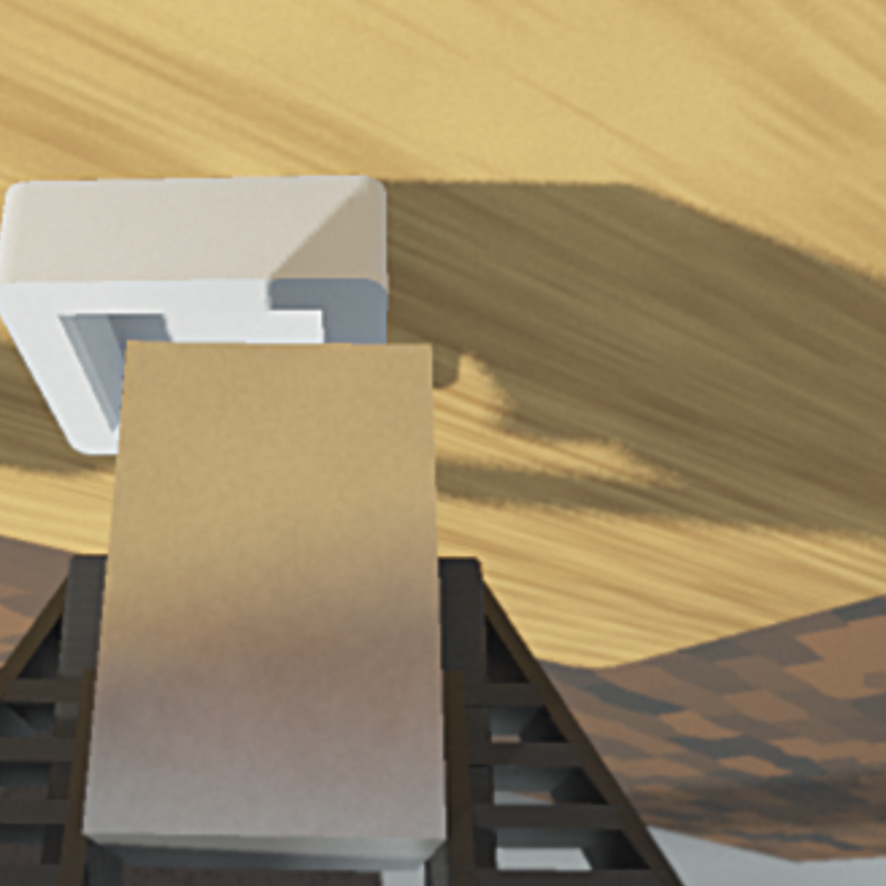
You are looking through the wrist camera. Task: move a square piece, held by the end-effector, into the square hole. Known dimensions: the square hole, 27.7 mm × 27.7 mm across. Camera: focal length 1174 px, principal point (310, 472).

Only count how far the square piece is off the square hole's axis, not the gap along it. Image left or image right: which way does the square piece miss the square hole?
Image right
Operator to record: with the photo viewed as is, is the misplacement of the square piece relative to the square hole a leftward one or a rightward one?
Rightward
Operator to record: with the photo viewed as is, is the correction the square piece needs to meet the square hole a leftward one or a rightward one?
Leftward
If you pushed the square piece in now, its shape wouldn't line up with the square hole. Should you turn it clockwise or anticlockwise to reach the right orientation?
Turn it anticlockwise.
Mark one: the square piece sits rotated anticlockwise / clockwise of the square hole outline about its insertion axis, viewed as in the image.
clockwise
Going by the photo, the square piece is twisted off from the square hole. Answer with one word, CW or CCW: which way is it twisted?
CW
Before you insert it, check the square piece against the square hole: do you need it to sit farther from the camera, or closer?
Farther
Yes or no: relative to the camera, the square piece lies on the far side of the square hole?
No
